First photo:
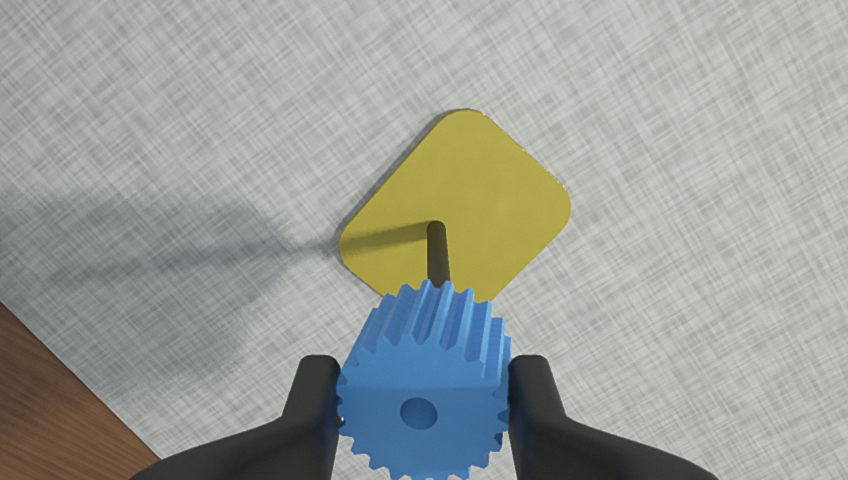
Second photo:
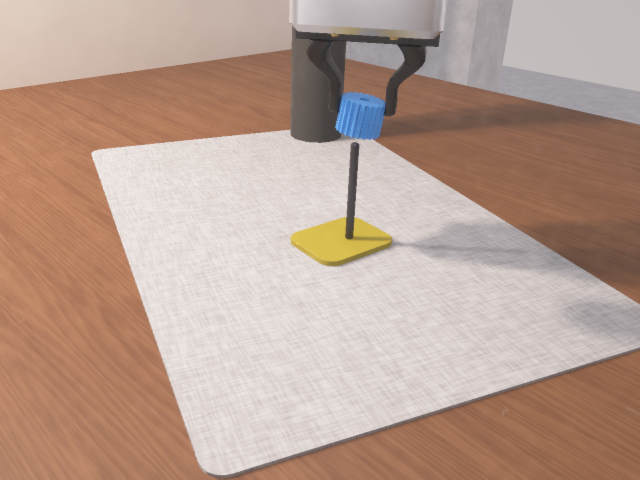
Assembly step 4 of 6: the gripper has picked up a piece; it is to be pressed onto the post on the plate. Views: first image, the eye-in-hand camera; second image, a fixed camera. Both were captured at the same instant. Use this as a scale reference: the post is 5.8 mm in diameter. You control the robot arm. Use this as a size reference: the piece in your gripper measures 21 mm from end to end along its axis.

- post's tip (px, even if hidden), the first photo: (442, 342)
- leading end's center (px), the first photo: (436, 348)
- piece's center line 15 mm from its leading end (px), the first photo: (424, 391)
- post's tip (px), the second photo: (355, 143)
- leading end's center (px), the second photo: (357, 131)
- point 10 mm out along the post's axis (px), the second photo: (356, 128)
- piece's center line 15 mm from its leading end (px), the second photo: (362, 109)
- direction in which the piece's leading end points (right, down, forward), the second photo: [-0.17, 0.86, 0.47]
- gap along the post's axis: 9.1 mm
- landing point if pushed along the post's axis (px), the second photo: (356, 144)
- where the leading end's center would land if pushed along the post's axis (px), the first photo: (435, 326)

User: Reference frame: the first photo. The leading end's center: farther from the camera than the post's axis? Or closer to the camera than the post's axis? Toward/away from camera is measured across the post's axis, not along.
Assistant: closer

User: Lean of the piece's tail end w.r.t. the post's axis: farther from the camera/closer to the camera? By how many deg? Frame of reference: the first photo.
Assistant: 0°

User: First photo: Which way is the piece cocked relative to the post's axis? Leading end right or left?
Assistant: right

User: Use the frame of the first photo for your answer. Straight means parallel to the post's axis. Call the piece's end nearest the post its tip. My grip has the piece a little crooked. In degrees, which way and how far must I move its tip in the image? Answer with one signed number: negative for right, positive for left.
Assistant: 9°

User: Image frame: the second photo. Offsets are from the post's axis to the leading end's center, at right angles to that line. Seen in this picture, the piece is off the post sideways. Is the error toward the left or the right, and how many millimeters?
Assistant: Toward the right, 0.9 mm

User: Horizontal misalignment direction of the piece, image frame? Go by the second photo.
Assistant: right
